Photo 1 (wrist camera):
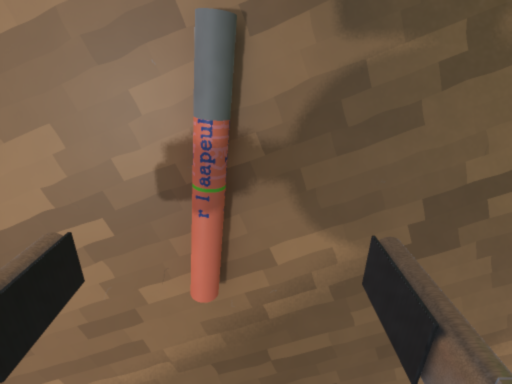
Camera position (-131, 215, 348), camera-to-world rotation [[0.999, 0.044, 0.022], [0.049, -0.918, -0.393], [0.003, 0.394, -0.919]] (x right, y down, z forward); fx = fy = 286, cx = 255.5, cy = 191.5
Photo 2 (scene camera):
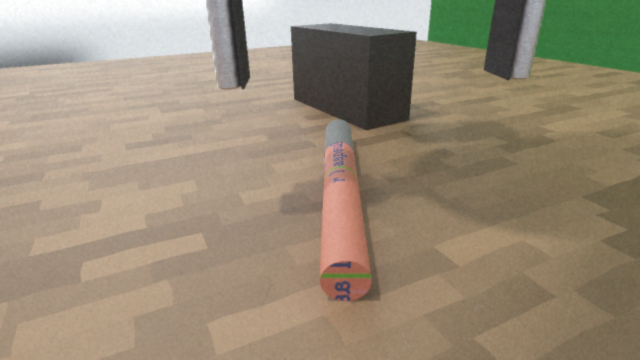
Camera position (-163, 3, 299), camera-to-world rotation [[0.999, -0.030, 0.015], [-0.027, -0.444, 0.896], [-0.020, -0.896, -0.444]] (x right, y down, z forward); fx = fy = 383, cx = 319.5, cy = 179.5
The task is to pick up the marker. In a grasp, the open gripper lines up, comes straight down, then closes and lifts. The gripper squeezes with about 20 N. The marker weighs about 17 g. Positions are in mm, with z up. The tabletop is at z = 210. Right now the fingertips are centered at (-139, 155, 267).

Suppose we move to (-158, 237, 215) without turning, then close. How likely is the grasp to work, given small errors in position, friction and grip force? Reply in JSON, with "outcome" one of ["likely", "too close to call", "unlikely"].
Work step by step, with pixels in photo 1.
Open fingertips: (63, 0) and (311, 5)
Their height above the table: 5 mm
Way in: clear.
The fingers overlap it by 12 mm from their tips.
Width at the pads: 15 mm
Once gripped, the pads press on it head-on.
Weight: about 17 g
Center of mass: (209, 179), 68 mm horizontally from the middle of where it's gripped
The pads can hold that.
Answer: {"outcome": "likely"}

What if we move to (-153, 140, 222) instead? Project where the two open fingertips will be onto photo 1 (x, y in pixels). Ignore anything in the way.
(107, 226) and (300, 229)

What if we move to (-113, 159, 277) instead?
(143, 268) and (461, 272)

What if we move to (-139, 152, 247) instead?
(108, 232) and (347, 235)

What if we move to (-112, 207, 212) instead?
(185, 88) and (403, 92)

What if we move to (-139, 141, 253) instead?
(105, 263) and (347, 266)

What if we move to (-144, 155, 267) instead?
(63, 256) and (351, 260)

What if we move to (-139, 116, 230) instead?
(135, 276) and (325, 278)
